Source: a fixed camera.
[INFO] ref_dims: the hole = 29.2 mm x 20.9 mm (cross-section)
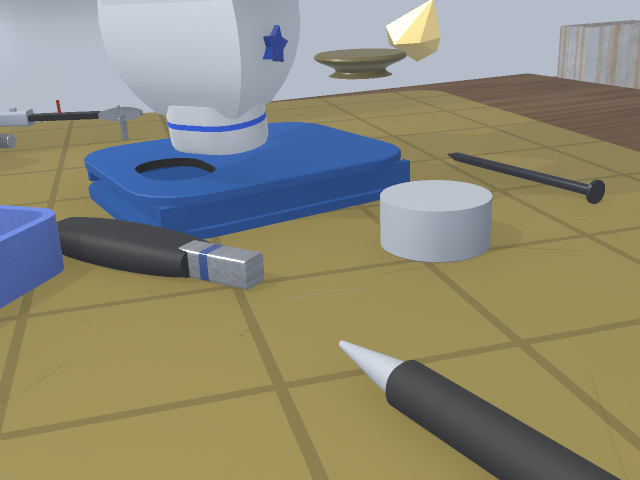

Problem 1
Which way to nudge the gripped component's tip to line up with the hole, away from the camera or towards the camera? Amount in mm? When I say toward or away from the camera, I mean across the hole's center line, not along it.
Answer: away, 17.7 mm
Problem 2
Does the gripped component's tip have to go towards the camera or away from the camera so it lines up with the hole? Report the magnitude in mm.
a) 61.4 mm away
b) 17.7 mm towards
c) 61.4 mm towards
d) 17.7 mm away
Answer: d
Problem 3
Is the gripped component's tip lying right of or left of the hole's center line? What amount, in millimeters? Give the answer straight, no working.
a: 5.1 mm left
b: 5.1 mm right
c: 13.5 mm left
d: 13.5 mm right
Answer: d
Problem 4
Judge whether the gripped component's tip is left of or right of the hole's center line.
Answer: right
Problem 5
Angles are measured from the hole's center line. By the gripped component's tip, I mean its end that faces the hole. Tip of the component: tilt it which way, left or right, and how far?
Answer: 5° to the left
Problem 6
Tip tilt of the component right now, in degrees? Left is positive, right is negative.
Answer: -5°
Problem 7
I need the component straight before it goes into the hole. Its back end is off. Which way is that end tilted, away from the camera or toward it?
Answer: Toward the camera.
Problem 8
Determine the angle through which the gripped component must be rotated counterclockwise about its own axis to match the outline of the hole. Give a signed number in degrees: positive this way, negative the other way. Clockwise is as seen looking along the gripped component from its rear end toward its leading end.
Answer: -28
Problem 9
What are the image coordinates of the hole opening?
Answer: (174, 168)
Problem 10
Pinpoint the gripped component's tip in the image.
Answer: (220, 142)
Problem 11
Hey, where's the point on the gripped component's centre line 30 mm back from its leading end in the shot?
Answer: (201, 30)
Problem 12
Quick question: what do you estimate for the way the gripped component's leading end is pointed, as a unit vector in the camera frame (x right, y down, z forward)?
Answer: [0.10, 0.90, 0.42]
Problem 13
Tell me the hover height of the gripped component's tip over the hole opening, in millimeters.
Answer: 10.4 mm
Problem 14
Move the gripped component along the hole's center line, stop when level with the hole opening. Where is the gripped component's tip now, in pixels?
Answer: (223, 179)
